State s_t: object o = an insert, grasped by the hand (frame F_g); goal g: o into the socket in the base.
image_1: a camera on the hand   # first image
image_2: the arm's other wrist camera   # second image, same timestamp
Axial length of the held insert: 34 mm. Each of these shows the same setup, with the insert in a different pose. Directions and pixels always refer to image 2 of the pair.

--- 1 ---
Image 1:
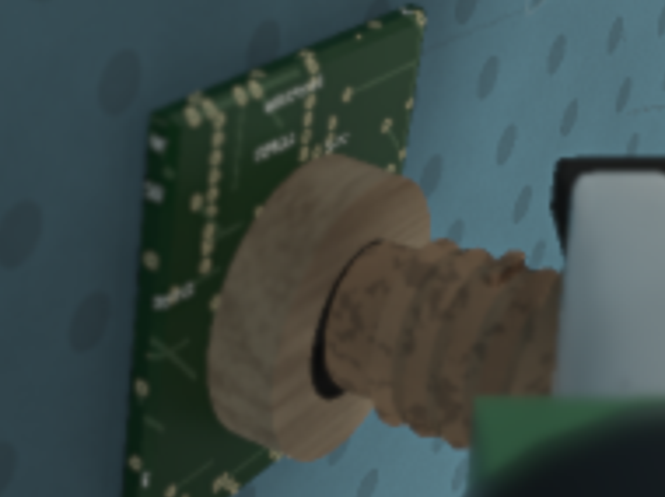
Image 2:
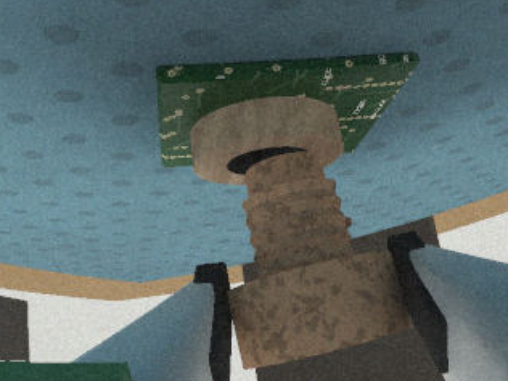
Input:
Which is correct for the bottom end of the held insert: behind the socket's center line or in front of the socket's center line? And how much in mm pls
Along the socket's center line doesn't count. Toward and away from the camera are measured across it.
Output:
1.2 mm in front
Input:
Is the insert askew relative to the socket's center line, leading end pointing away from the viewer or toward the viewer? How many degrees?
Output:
0 degrees
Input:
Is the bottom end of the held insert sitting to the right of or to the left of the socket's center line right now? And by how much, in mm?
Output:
2.2 mm right

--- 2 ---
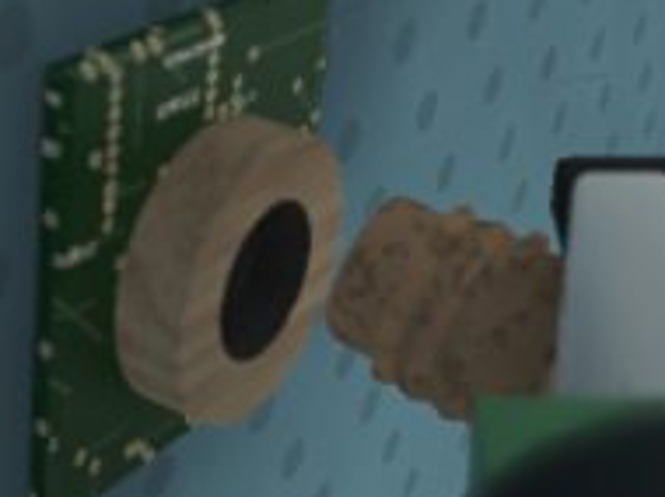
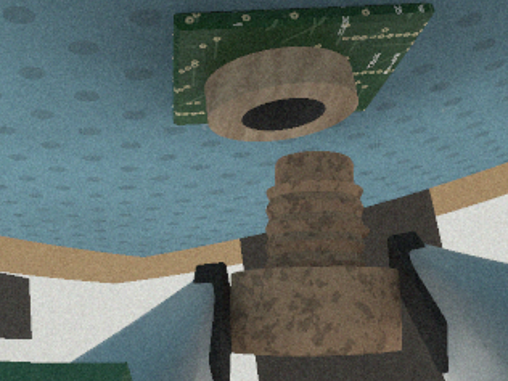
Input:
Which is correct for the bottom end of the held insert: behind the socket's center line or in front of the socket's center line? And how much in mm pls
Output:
2.1 mm behind
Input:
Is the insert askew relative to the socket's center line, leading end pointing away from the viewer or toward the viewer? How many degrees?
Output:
1 degree away
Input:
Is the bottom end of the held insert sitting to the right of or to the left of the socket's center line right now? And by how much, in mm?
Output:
4.0 mm right

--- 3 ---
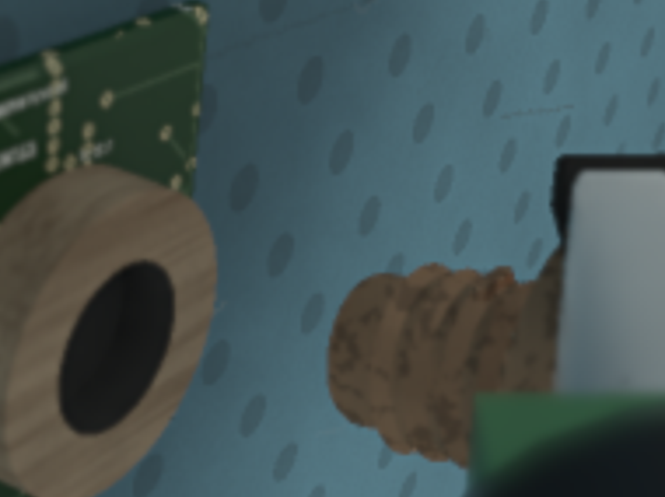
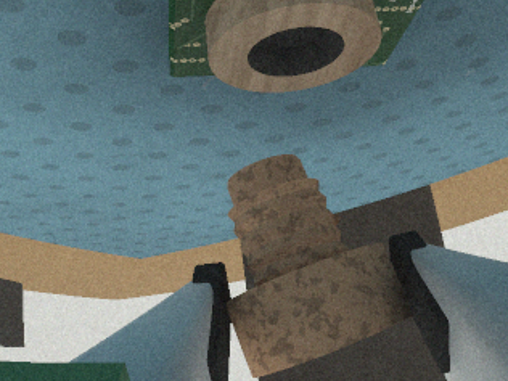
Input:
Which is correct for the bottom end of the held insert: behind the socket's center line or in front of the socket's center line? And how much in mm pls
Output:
19.9 mm behind
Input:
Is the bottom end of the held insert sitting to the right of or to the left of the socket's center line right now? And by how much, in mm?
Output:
8.6 mm left

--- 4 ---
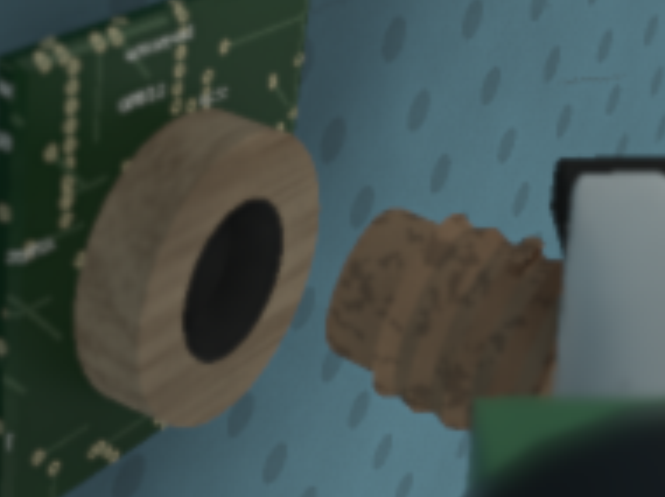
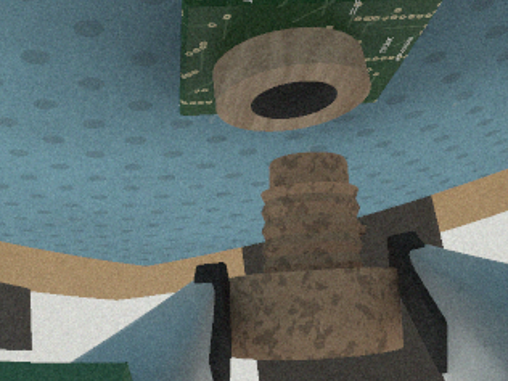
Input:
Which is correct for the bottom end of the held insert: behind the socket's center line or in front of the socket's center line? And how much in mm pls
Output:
5.5 mm behind
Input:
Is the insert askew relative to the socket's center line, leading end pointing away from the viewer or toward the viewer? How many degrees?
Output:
2 degrees toward
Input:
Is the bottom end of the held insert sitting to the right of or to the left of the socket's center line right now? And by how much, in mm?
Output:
0.5 mm right

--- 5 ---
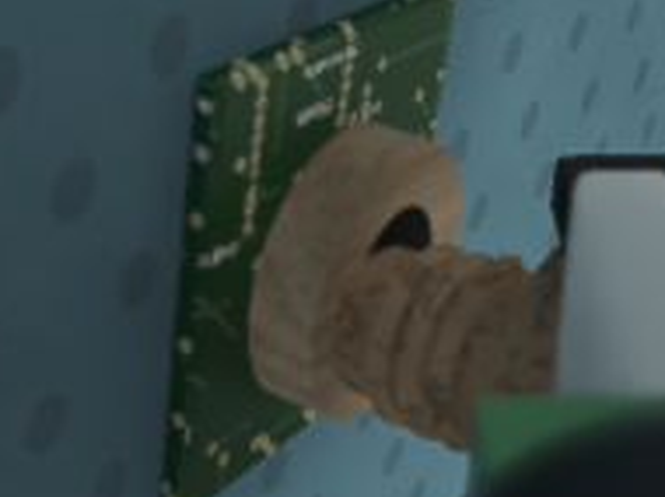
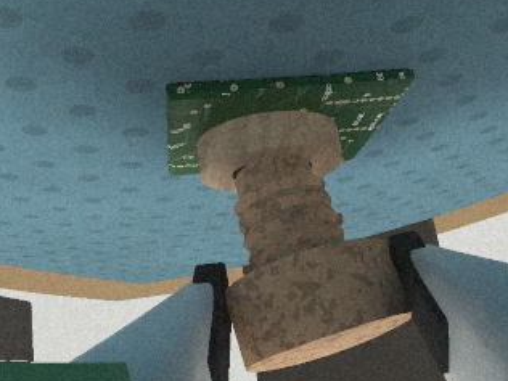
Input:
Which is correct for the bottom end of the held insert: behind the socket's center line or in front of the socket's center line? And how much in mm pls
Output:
5.1 mm in front
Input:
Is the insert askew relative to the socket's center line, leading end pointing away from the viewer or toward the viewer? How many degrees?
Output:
7 degrees away
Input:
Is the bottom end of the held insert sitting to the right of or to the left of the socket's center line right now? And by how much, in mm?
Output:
0.2 mm left
